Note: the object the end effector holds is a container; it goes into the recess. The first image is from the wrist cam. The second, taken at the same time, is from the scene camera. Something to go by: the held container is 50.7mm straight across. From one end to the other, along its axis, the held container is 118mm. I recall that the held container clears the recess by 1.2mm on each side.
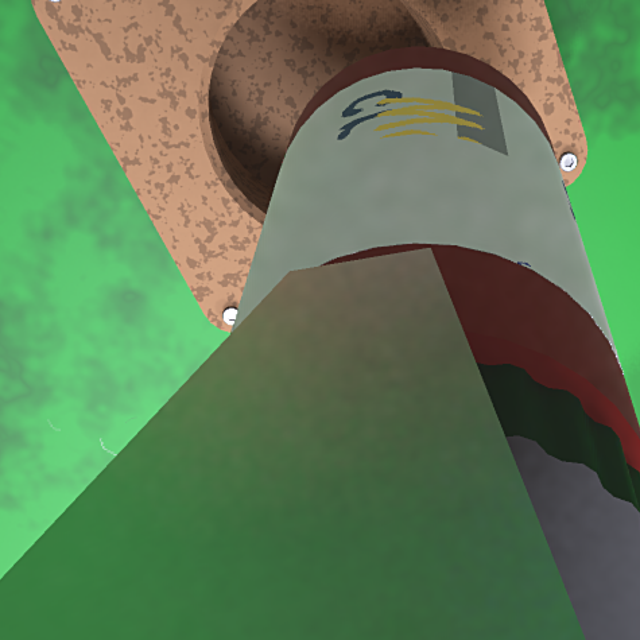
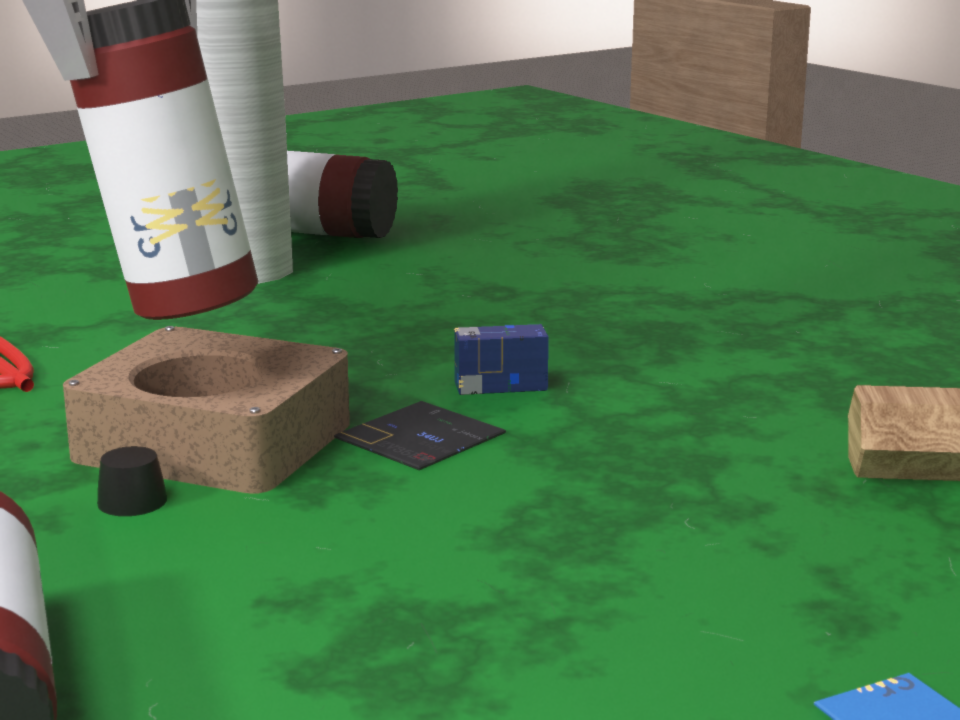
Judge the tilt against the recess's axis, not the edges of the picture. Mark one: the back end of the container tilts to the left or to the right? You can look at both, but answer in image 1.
left
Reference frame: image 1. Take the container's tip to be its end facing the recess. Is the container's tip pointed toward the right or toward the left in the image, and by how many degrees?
Toward the right, 10°
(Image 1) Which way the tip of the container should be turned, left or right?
It should be turned to the left.
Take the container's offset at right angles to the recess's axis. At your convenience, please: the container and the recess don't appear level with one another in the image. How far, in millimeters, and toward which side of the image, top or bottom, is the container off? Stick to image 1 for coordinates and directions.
Toward the bottom, 6.6 mm
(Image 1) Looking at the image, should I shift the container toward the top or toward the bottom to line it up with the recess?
Shift it toward the top of the image.
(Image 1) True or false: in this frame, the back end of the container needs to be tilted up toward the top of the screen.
True
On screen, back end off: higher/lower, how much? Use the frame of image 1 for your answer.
Lower, 6°
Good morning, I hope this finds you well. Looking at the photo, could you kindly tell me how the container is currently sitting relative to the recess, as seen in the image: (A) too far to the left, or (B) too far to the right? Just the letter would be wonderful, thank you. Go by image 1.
B
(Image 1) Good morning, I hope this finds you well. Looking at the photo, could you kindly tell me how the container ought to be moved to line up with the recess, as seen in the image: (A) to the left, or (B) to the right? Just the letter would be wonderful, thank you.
A
